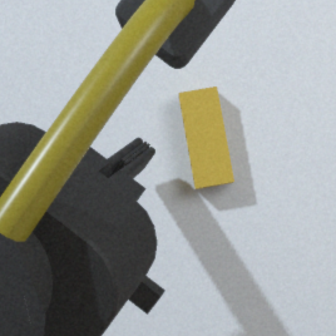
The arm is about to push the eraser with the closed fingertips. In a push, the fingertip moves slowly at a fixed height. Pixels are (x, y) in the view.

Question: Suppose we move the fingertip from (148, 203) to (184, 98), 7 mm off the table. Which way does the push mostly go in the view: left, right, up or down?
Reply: up

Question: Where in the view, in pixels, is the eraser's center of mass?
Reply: (205, 138)

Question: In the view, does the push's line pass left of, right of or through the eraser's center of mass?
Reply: Left of it

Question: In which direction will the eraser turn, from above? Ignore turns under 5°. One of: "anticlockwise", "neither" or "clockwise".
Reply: clockwise
